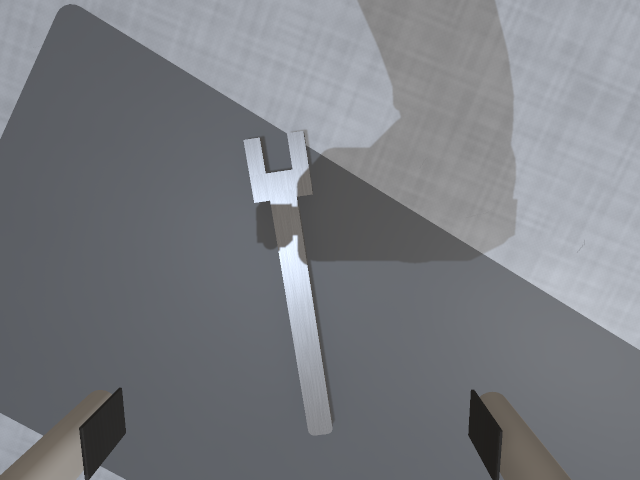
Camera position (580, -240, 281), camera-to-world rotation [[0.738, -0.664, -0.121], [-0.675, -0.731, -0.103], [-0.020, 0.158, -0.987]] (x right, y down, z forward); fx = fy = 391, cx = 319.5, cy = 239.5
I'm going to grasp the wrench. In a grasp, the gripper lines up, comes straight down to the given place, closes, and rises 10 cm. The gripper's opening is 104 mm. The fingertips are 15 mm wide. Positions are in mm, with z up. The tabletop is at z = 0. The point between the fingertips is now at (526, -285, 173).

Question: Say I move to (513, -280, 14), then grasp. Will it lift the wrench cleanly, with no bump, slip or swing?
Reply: No
